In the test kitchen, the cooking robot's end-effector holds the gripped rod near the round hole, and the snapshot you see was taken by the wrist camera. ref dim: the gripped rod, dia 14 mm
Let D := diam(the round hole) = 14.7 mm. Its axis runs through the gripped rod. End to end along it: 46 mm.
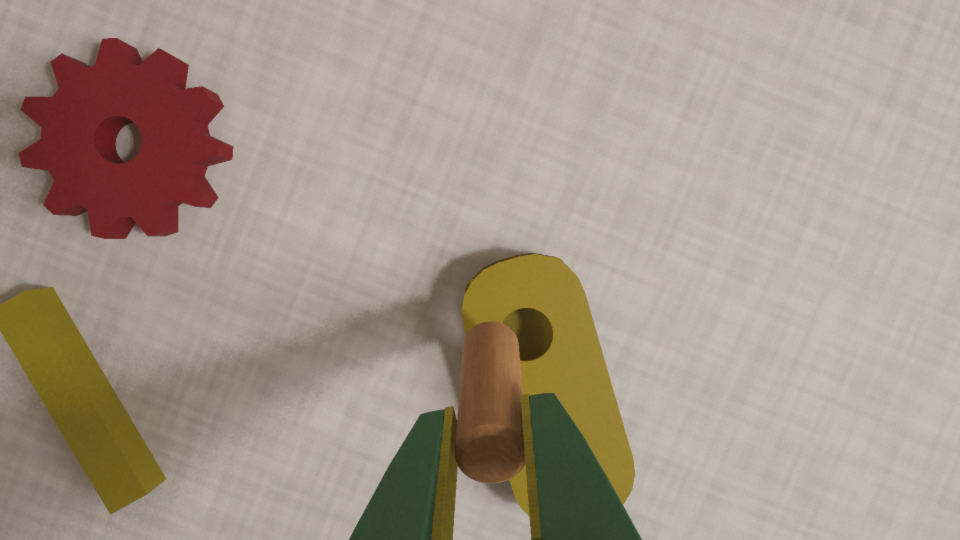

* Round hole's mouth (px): x=526, y=334
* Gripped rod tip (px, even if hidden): x=490, y=343
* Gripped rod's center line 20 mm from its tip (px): x=490, y=386
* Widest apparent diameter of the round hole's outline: 54 px
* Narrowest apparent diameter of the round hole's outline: 53 px
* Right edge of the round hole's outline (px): x=553, y=334
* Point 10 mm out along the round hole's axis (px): x=528, y=340
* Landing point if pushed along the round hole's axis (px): x=490, y=335
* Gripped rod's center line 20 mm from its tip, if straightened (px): x=491, y=358
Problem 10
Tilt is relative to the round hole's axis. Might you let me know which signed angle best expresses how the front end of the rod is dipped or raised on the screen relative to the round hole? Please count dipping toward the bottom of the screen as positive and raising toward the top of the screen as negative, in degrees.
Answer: -19°
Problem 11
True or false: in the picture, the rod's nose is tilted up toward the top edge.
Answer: True
